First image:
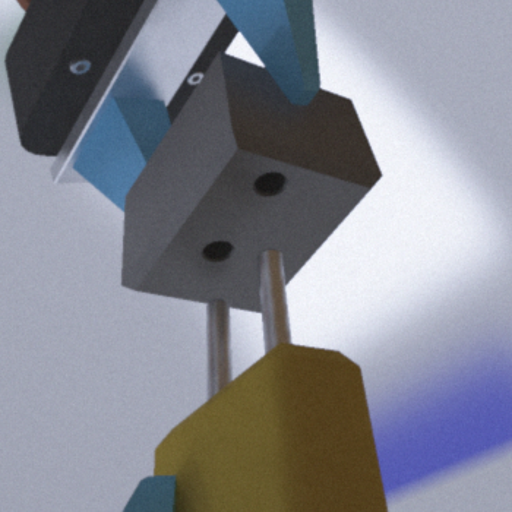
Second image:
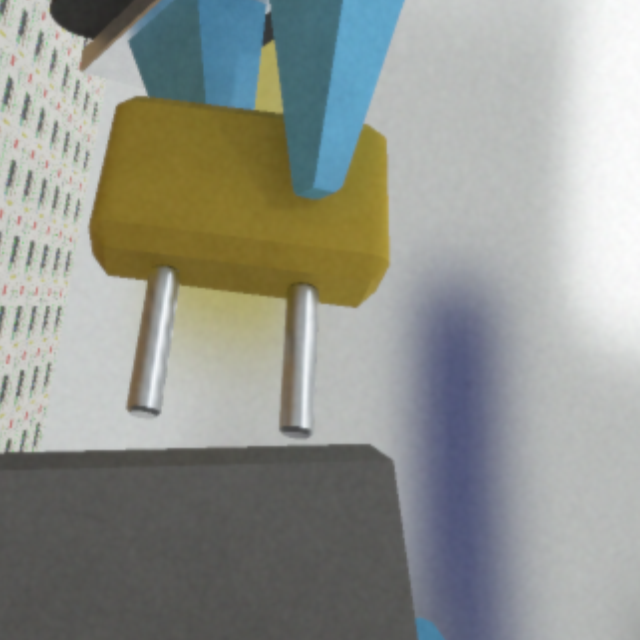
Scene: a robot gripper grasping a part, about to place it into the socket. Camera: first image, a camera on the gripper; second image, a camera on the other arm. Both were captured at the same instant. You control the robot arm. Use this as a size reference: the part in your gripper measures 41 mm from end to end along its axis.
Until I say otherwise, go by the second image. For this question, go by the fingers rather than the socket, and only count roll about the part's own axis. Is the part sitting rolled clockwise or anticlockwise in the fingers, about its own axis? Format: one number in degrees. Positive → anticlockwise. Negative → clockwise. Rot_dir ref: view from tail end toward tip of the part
-29
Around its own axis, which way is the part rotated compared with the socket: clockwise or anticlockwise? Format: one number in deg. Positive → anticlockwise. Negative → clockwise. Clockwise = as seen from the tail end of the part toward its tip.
1
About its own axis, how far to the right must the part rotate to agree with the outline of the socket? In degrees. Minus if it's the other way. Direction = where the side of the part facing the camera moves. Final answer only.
-1
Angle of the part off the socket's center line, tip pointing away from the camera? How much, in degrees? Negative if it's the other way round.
0
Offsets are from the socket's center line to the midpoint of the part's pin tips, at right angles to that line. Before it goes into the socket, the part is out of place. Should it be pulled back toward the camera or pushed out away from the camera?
Pulled back
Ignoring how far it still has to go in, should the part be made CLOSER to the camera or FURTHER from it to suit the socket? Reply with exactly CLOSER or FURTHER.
CLOSER
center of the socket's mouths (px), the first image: (243, 219)
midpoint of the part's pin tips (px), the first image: (242, 279)
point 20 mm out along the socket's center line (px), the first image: (260, 330)
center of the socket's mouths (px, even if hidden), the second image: (141, 467)
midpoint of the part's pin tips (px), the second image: (219, 425)
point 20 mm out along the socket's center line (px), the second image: (148, 289)
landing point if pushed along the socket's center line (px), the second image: (220, 472)
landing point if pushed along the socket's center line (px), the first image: (239, 254)
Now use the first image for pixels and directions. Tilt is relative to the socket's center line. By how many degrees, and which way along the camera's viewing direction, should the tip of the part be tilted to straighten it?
6° away from the camera
